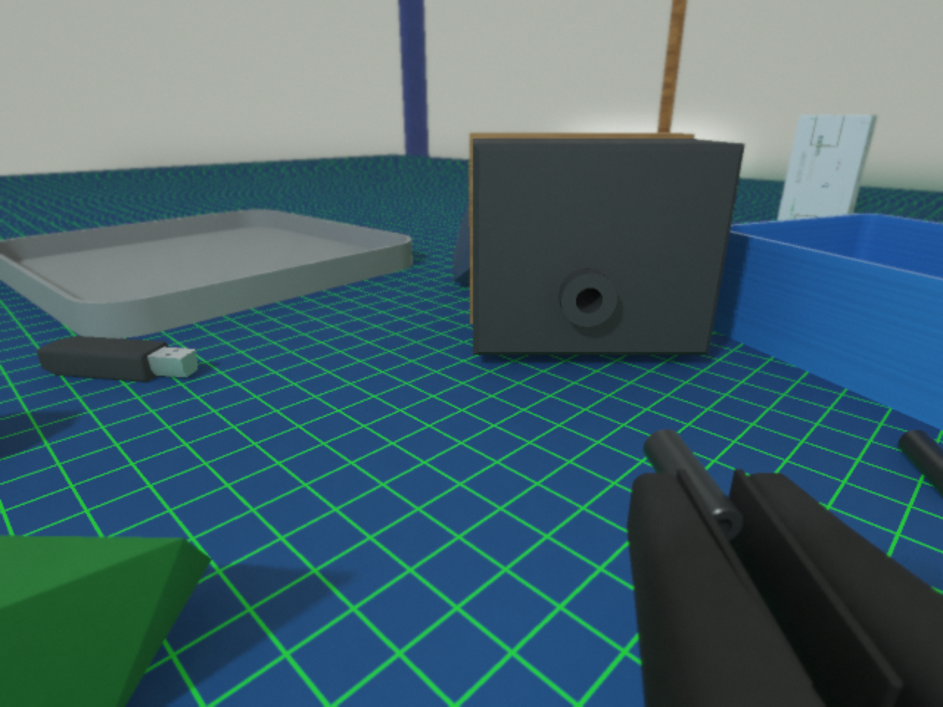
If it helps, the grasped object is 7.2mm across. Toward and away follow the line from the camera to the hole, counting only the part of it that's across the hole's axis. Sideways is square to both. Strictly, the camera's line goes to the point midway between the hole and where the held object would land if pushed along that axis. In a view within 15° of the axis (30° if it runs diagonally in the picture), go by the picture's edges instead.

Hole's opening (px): (589, 300)
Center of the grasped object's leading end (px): (662, 445)
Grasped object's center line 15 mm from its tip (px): (701, 500)
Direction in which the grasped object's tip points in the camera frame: [-0.12, -0.45, 0.89]
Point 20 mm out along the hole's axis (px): (602, 321)
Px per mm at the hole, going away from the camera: 3.0
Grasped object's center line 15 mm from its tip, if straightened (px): (691, 496)
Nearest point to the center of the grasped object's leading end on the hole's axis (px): (672, 435)
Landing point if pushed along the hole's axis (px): (583, 307)
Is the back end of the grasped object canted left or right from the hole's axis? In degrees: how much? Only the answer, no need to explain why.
4° right
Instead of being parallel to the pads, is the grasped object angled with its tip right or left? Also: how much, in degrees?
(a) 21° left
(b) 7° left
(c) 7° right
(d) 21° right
b
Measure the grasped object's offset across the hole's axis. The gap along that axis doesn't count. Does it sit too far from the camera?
Yes.
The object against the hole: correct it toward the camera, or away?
toward the camera
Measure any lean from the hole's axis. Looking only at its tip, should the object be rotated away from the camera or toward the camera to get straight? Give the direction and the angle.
Away from the camera, 7°
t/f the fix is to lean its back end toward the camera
true
